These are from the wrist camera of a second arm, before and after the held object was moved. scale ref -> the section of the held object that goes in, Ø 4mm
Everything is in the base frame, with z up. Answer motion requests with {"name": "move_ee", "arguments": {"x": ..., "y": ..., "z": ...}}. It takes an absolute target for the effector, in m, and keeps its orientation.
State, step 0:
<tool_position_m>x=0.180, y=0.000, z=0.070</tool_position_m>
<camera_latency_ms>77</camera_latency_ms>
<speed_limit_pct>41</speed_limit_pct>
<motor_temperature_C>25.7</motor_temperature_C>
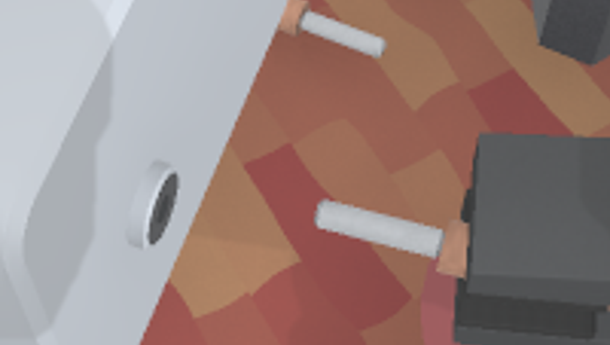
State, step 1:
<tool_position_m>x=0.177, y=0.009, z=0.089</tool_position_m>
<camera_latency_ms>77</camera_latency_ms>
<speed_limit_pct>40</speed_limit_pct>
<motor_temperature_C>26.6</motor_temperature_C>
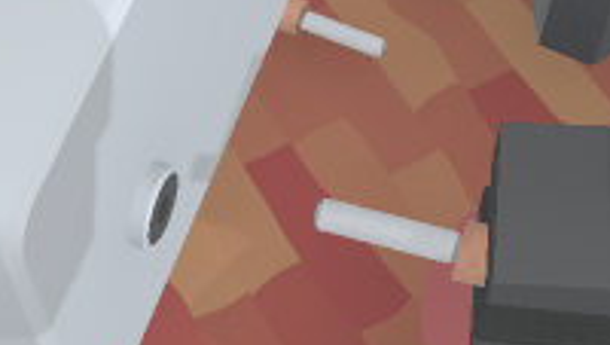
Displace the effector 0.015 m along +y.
{"name": "move_ee", "arguments": {"x": 0.177, "y": 0.024, "z": 0.089}}

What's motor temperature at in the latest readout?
26.6 C
